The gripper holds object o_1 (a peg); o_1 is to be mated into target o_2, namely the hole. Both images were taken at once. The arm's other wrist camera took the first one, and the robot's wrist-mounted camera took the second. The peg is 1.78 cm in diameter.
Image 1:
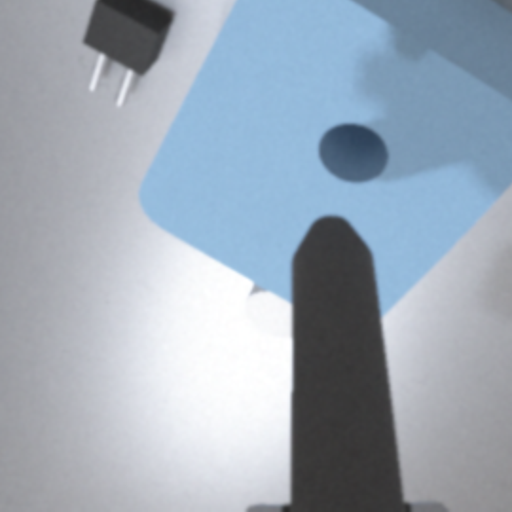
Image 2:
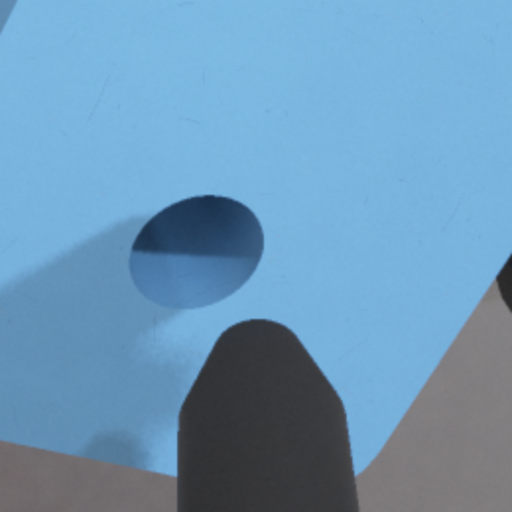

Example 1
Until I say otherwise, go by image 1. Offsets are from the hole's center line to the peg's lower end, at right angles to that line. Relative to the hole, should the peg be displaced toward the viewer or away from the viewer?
Toward the viewer
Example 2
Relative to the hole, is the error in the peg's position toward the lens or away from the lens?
Away from the lens
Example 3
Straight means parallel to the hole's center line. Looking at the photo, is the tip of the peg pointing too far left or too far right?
It's pointing too far left.
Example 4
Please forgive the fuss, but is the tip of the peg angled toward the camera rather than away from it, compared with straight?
No
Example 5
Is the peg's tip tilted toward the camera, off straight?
No.
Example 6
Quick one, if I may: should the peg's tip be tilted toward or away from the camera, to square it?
Toward
